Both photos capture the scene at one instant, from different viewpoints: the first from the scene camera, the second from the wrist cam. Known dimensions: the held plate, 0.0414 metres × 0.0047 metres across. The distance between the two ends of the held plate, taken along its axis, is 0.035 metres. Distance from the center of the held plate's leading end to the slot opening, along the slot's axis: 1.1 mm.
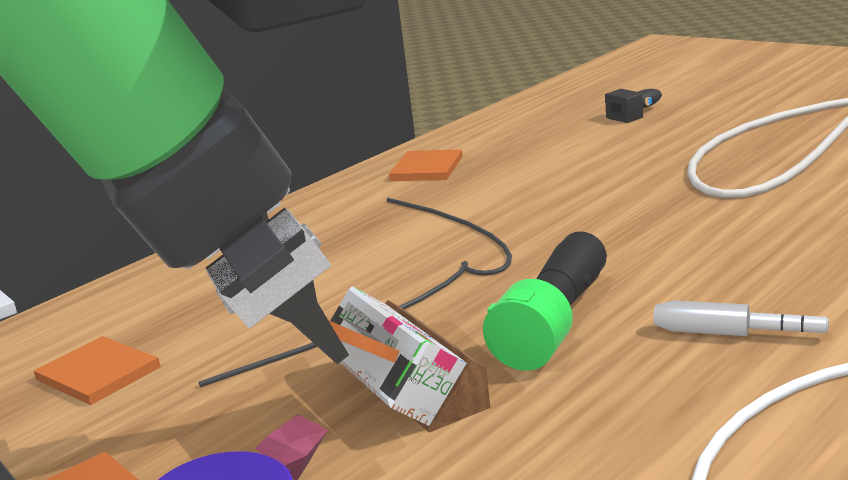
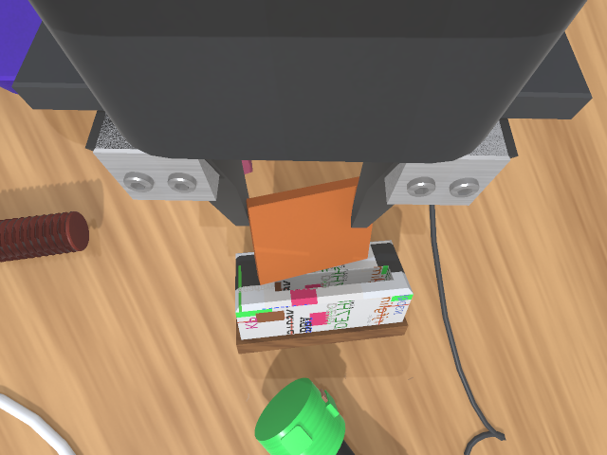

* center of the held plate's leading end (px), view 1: [366, 344]
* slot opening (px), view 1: [367, 327]
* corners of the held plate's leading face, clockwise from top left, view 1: [340, 327], [400, 350], [395, 363], [335, 338]
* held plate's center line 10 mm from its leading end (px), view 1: [346, 335]
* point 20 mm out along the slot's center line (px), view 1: [328, 307]
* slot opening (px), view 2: [333, 278]
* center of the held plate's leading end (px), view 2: [313, 267]
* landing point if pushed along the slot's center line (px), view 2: [313, 269]
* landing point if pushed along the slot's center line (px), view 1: [368, 345]

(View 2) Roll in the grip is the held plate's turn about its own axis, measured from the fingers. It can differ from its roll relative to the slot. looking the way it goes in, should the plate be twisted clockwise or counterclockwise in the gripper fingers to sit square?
clockwise

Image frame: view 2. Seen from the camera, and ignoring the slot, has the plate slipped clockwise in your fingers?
No

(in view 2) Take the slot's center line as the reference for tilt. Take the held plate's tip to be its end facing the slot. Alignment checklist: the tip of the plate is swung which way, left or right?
right

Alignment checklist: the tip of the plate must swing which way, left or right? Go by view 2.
left

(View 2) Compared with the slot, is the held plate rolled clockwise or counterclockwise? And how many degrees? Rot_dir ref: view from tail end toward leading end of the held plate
10° counterclockwise

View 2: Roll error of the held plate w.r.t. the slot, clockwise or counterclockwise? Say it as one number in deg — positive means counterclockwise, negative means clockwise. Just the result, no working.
+10

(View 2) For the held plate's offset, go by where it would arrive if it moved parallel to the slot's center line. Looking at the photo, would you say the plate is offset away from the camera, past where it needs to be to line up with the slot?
Yes

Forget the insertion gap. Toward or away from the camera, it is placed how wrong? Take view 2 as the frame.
Too far away from the camera

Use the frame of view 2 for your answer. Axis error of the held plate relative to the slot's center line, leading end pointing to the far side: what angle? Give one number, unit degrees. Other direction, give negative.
-3

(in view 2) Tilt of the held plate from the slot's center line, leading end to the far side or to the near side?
near side

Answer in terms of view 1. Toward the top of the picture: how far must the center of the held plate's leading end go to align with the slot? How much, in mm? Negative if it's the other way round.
+6
